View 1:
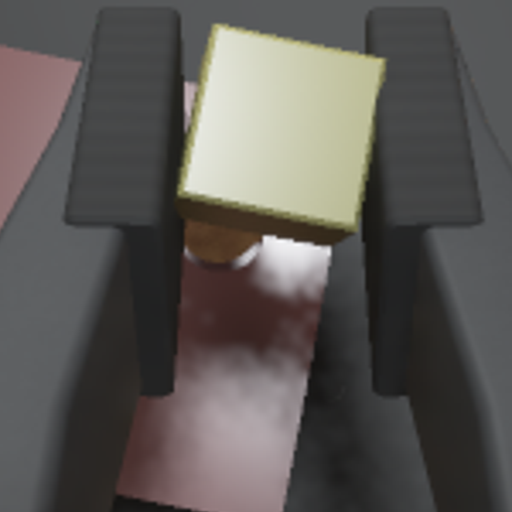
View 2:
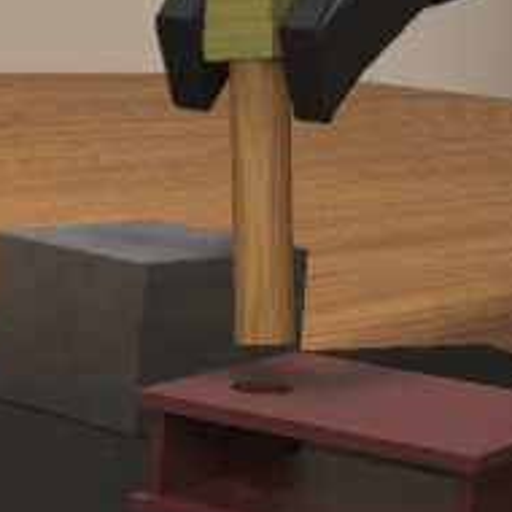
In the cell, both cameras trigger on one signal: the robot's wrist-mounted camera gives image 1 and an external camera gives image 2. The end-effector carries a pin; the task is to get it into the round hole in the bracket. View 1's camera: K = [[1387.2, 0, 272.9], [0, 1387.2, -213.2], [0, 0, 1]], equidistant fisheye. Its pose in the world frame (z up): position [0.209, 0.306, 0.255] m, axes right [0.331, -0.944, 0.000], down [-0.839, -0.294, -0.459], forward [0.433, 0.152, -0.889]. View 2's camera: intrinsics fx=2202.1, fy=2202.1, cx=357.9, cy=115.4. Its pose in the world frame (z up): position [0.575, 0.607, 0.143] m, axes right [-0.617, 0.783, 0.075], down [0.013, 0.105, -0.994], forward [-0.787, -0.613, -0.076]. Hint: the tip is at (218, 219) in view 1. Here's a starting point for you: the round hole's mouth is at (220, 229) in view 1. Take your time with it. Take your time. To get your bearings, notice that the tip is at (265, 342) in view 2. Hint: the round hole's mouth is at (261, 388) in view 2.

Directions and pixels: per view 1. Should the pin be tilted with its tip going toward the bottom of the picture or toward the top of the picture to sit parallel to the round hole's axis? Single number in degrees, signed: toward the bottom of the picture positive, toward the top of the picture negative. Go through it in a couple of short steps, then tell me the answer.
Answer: Tip at (218, 219)
50 mm back along its center line: (256, 165)
If it were straight, that would be at (200, 141)
The difference has a component of 23.3 px toward the bottom of the picture
At about 9.27 px/mm, that's 23.3 / 9.27 = 2.5 mm
Its top leans asin(2.5 / 50) = 3° that way, so its tip points toward the top of the picture
Answer: +3
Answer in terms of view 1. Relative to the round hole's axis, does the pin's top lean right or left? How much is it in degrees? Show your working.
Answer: Tip at (218, 219)
50 mm back along its center line: (256, 165)
If it were straight, that would be at (200, 141)
The difference has a component of 57.0 px right
At about 9.59 px/mm, that's 57.0 / 9.59 = 5.9 mm
Its top leans asin(5.9 / 50) = 7° that way, so its tip points left
Answer: 7° right
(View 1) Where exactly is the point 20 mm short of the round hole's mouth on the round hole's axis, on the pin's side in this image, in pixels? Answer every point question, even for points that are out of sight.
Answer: (214, 205)
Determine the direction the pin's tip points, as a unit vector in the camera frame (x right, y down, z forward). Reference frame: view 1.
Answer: [-0.12, 0.41, 0.90]
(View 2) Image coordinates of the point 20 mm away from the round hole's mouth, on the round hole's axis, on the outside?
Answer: (268, 290)
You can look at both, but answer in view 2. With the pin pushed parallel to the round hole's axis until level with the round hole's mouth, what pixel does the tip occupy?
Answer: (261, 388)
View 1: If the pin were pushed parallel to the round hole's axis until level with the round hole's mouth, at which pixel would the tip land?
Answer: (220, 229)
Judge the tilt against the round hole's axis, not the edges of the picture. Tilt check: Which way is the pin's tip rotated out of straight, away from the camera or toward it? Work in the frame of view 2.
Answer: The tip is rotated 5° toward the camera.
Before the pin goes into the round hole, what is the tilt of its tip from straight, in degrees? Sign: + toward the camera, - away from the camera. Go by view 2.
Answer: +5°
